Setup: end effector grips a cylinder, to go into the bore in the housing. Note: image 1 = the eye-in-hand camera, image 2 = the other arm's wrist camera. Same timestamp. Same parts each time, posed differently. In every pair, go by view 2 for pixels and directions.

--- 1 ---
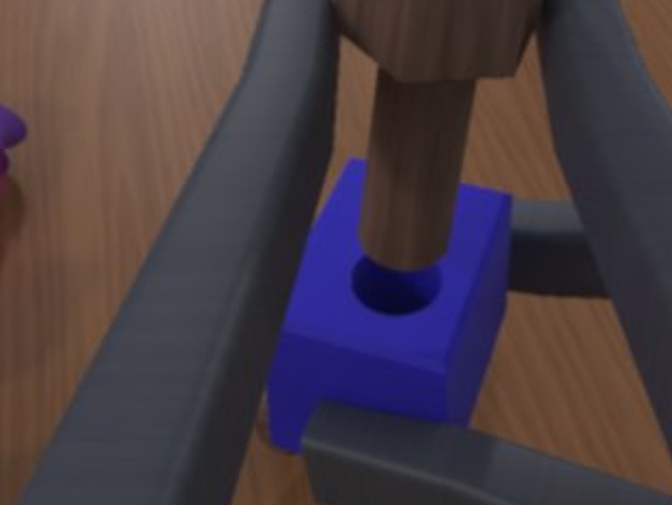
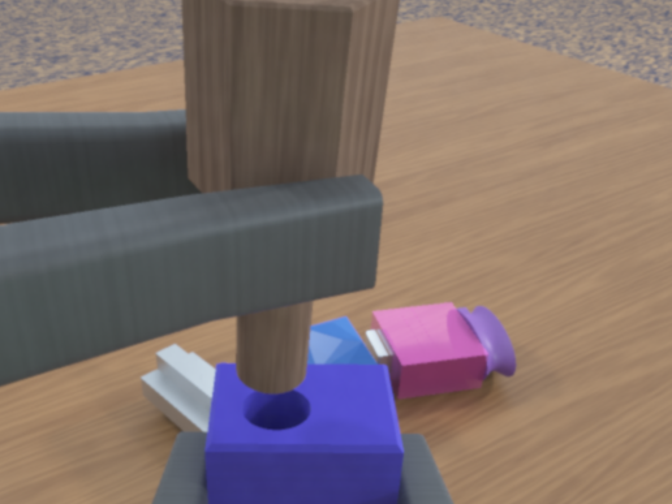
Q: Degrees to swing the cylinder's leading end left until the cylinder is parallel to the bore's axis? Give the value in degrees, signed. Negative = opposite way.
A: -2
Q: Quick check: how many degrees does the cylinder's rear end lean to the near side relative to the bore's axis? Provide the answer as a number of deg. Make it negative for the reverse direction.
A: 6
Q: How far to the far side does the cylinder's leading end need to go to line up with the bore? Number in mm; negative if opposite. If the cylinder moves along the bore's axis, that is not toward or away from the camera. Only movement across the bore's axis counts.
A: 1.3
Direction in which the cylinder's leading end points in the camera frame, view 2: [-0.05, 0.75, 0.66]
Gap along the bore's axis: 8.7 mm

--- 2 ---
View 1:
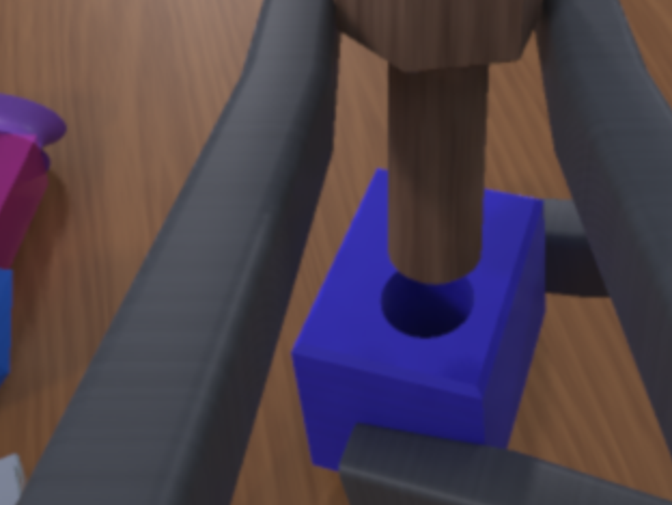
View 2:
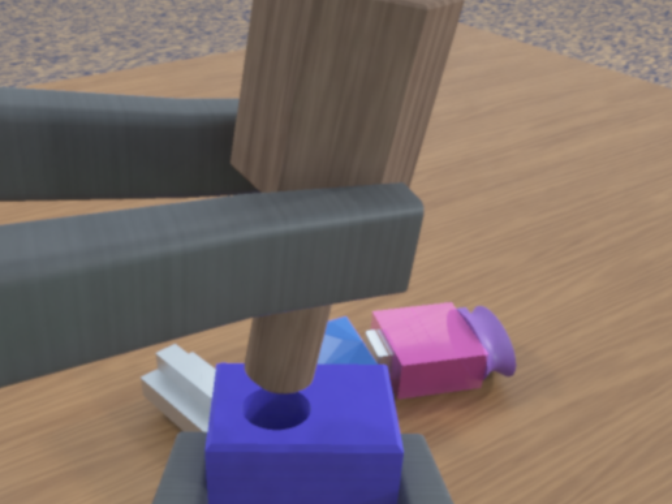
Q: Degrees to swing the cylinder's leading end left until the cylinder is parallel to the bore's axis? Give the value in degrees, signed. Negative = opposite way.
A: -9
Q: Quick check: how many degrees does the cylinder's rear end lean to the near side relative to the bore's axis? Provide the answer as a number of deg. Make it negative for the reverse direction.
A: 2
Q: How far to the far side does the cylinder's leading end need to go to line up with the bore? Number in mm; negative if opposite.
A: 1.6
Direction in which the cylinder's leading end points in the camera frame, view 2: [-0.17, 0.78, 0.60]
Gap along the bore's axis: 8.7 mm

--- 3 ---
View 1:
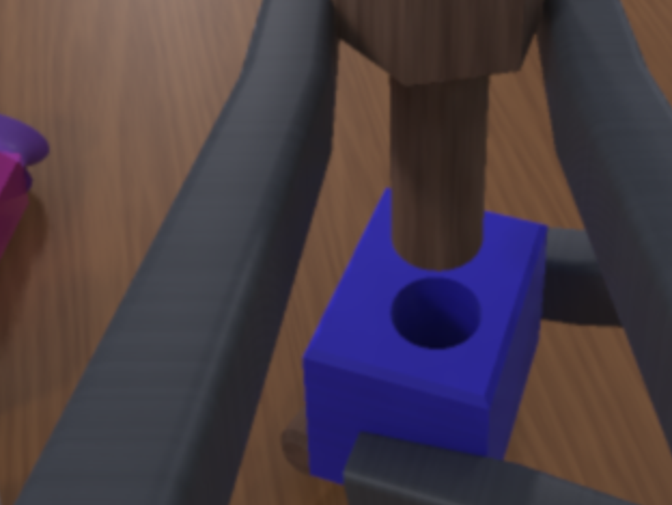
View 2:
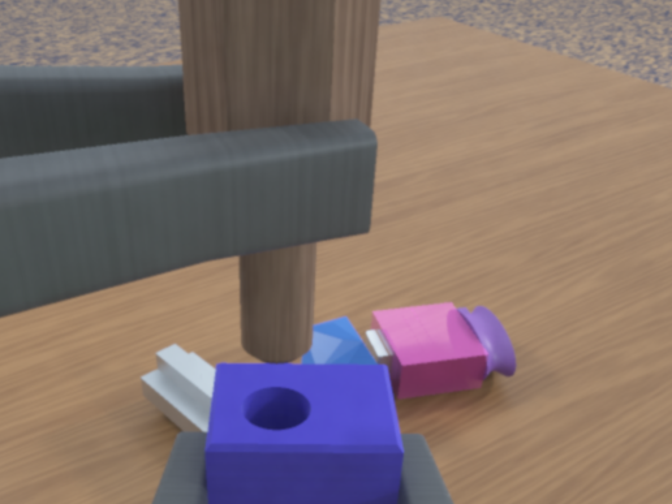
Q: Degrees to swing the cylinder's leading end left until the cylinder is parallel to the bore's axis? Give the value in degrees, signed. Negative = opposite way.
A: 0
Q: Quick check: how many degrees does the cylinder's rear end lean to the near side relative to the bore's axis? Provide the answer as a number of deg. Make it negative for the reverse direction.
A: 0
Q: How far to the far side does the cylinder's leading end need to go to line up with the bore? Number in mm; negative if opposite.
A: 0.0
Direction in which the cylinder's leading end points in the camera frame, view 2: [-0.01, 0.81, 0.59]
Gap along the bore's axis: 14.3 mm

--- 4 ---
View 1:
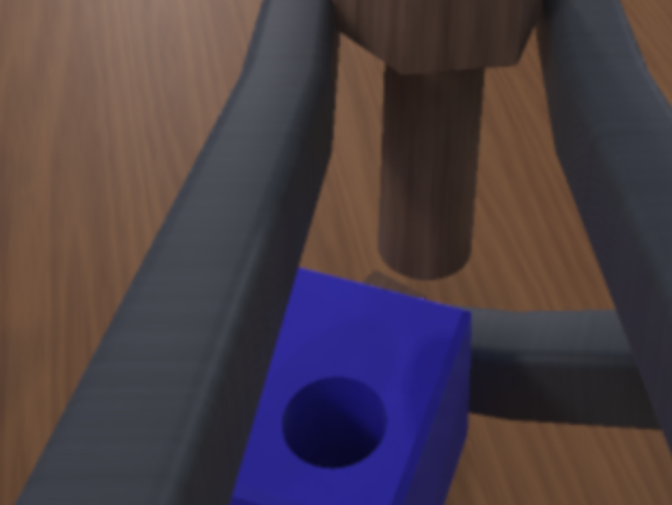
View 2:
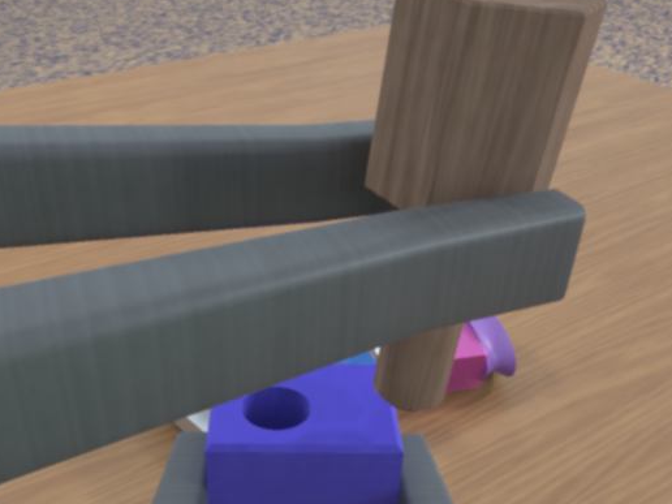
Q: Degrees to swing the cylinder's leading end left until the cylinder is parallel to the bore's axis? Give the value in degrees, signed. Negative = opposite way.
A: -5
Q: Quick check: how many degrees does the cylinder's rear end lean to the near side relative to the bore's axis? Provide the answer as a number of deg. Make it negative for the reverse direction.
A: 0
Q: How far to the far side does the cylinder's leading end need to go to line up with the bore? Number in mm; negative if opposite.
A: 1.9
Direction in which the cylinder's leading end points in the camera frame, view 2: [-0.09, 0.80, 0.59]
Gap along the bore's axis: 7.0 mm
